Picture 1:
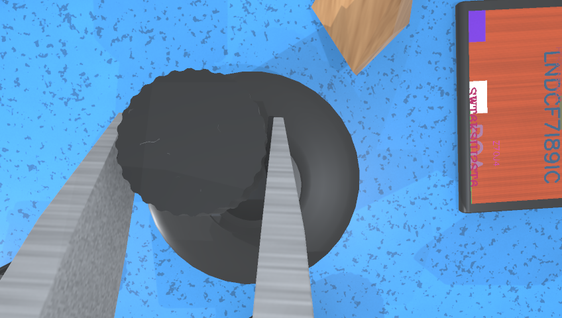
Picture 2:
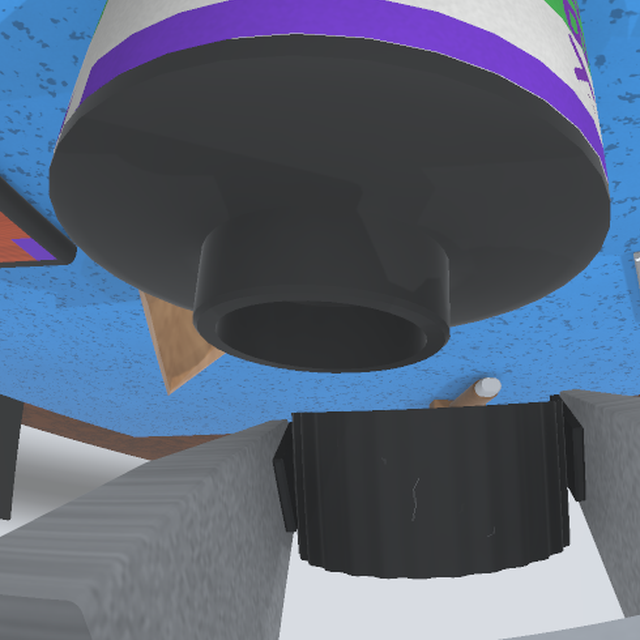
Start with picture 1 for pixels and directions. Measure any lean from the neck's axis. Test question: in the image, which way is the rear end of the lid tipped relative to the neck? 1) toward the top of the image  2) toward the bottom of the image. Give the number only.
1
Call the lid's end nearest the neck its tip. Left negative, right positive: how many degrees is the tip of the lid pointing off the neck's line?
2°
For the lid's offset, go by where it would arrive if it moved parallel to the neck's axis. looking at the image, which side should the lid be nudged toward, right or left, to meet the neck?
right
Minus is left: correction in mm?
14.7 mm
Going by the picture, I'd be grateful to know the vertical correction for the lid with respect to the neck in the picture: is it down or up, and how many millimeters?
Down, 12.7 mm
